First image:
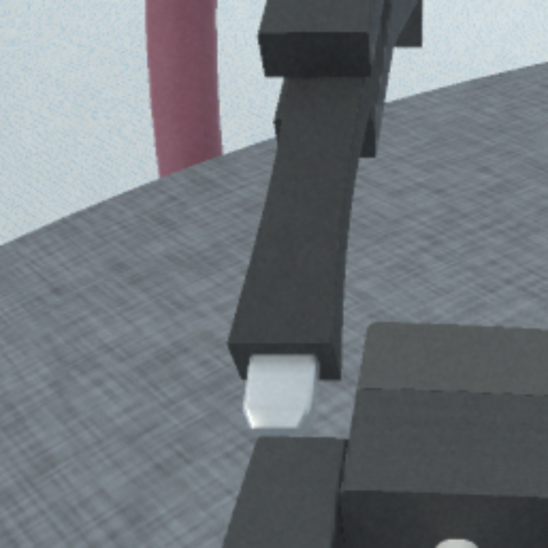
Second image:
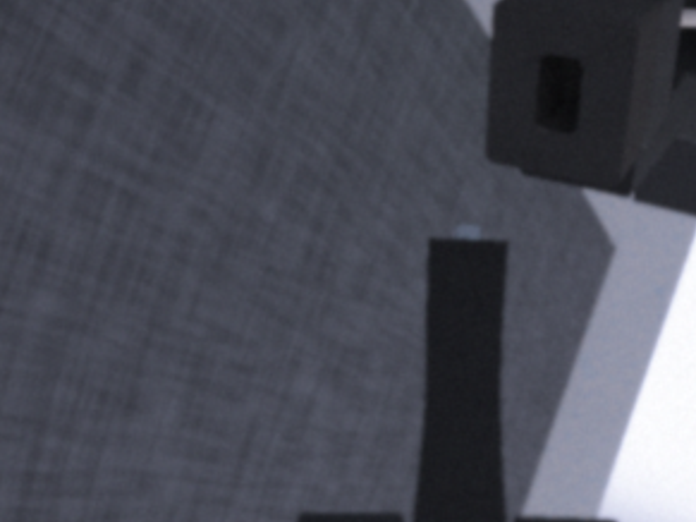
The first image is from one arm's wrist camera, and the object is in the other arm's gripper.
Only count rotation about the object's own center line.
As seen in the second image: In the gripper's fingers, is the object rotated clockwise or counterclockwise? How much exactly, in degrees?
Clockwise, 0.9°
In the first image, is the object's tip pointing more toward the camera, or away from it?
Toward
